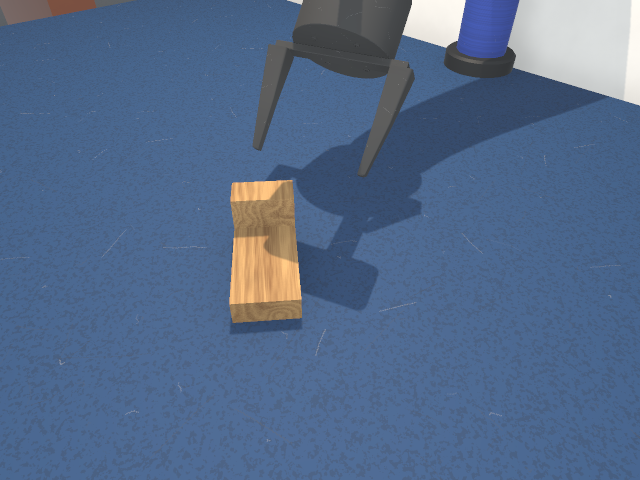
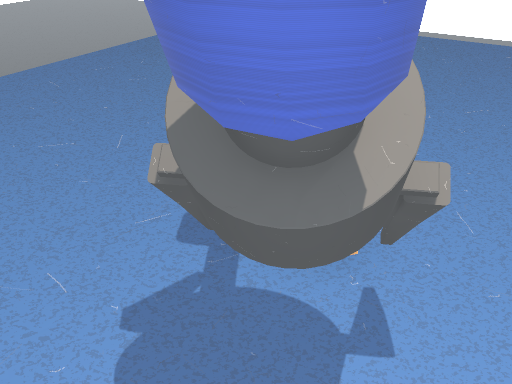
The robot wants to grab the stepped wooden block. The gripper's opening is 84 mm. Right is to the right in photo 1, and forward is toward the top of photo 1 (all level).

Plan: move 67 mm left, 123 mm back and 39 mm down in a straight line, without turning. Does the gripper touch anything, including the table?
Yes
